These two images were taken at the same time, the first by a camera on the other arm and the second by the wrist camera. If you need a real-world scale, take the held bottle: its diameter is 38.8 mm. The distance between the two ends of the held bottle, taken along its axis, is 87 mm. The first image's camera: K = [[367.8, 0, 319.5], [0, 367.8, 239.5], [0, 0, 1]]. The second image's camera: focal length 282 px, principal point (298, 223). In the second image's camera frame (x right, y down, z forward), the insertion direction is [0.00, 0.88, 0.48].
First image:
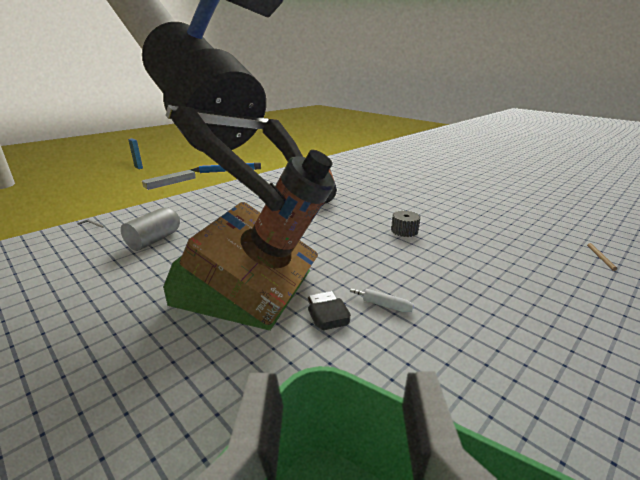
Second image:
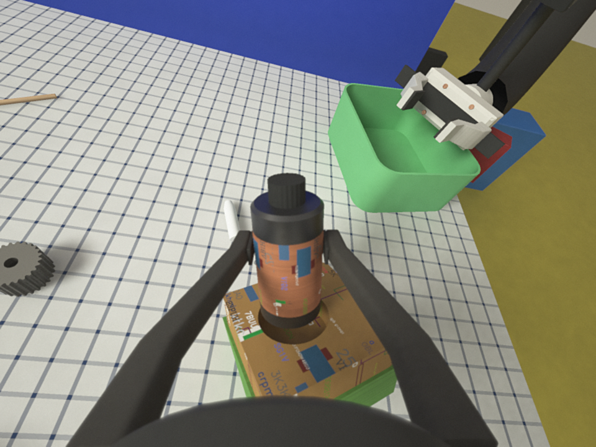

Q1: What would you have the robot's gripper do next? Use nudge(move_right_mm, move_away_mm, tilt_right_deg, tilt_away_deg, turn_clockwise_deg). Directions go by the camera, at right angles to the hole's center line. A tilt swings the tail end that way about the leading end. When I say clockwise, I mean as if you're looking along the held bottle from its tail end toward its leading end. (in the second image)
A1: nudge(1.7, 0.0, 0, 0, 0)
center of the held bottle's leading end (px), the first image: (271, 241)
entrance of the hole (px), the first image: (266, 247)
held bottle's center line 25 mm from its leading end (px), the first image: (284, 220)
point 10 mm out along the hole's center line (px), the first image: (271, 239)
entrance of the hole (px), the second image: (293, 314)
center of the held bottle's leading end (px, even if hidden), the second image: (290, 306)
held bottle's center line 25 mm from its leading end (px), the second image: (289, 276)
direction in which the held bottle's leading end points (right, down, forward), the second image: [0.01, 0.88, 0.48]
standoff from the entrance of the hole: 7 mm
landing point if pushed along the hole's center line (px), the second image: (290, 314)
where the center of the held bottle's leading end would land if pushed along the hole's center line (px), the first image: (268, 247)
